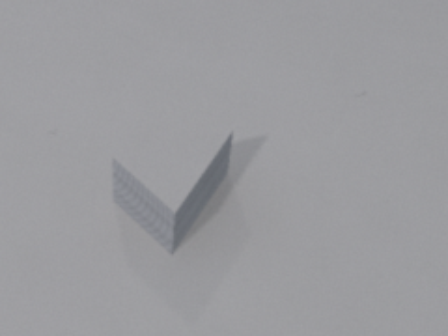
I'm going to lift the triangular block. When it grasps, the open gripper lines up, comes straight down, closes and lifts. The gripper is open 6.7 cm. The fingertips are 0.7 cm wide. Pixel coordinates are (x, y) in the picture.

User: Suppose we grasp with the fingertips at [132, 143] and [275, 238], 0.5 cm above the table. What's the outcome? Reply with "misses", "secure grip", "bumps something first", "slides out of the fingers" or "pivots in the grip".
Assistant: secure grip
